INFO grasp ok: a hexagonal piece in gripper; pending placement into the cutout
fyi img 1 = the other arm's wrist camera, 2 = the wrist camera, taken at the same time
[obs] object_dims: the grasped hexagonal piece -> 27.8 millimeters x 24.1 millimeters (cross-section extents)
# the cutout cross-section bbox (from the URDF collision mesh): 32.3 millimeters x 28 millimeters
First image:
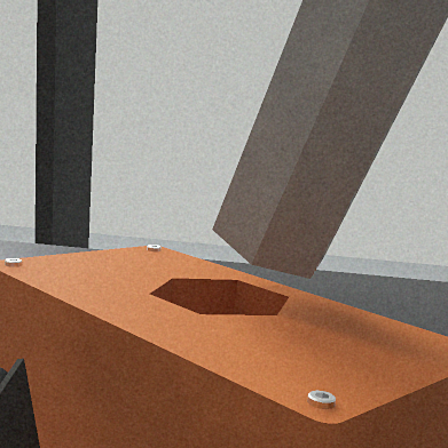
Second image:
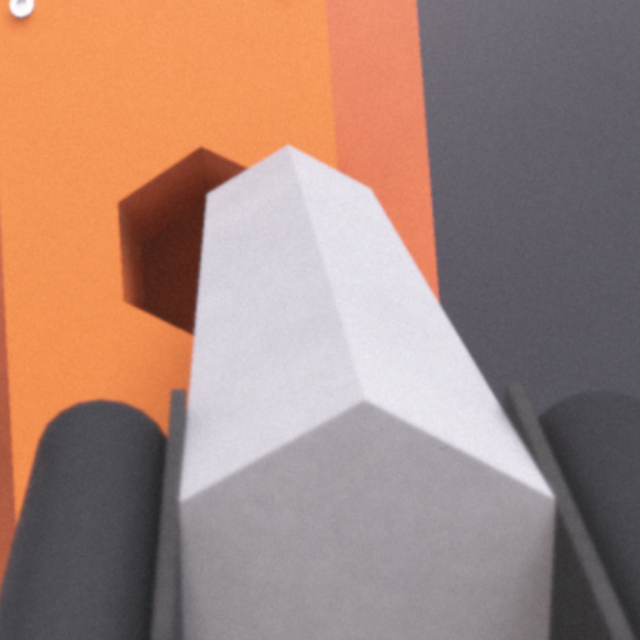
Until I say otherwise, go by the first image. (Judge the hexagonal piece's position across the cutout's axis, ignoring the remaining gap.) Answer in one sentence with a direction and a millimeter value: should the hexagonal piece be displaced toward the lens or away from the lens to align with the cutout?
It should be displaced 8.6 mm toward the lens.

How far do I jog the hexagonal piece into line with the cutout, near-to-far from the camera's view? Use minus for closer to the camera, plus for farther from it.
-8.6 mm

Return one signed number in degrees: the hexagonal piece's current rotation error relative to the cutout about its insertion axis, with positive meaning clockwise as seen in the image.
3

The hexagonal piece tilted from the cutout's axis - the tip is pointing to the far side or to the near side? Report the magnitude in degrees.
14 degrees to the far side
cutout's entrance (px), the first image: [220, 295]
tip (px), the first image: [269, 243]
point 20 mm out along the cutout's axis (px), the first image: [230, 204]
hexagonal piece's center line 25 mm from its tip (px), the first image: [316, 140]
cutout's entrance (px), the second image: [207, 245]
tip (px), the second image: [288, 237]
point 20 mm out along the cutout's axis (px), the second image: [201, 224]
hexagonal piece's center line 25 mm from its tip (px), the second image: [296, 274]
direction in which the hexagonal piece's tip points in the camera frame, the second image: [0.10, -0.28, 0.95]
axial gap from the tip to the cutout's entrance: 10.9 mm
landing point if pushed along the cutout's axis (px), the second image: [287, 248]
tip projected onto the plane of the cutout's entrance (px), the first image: [263, 290]

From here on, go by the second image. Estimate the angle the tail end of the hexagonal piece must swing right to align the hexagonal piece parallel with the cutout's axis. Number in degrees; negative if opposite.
-1
